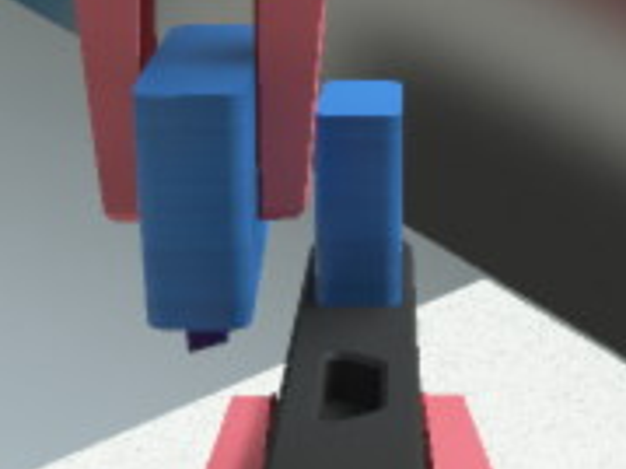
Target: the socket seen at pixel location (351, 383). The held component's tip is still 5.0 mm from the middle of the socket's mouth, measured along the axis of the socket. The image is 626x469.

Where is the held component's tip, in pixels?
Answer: (214, 319)
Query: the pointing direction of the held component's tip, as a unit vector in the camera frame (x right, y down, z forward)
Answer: [-0.02, 0.88, 0.48]
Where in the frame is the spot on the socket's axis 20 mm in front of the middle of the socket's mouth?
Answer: (351, 226)
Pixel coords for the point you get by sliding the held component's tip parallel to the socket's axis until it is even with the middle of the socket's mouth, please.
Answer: (216, 355)
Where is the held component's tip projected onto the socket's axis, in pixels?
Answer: (351, 345)
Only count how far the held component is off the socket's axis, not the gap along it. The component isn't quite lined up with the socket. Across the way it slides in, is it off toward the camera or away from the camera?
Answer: away
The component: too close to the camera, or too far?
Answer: Too far
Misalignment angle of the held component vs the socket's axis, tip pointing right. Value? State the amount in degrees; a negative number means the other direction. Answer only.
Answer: 0
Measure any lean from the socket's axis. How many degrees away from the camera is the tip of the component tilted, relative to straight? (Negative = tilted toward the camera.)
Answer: 7°
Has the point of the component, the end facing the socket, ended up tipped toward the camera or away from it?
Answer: Away from it
